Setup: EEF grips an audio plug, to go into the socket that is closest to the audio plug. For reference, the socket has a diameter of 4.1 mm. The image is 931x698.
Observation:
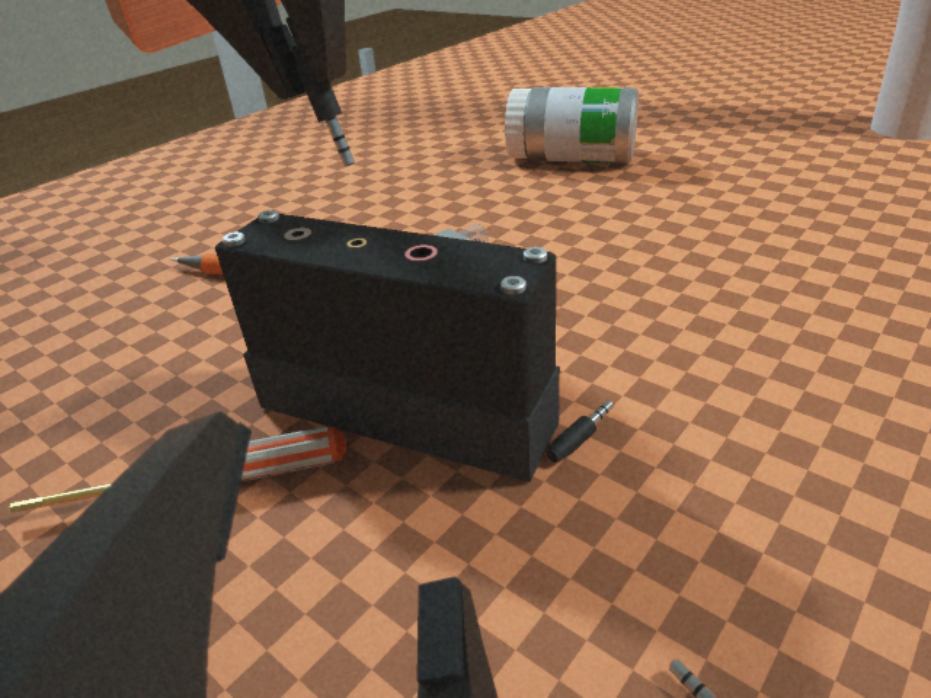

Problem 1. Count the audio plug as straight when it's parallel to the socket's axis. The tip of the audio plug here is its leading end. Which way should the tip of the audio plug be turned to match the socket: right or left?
Left

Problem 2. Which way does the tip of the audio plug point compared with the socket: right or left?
Right

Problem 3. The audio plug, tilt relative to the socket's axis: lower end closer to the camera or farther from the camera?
Closer

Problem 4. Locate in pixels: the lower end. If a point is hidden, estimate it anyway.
(350, 165)

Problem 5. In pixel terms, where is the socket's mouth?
(356, 242)

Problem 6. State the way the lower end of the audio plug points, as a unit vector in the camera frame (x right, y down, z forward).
[0.33, 0.86, 0.39]

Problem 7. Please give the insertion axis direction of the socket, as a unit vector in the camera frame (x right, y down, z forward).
[0.07, 0.81, 0.58]

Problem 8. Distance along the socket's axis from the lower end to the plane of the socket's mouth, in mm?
25.3 mm

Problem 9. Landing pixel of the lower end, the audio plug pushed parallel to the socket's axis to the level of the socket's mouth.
(363, 242)
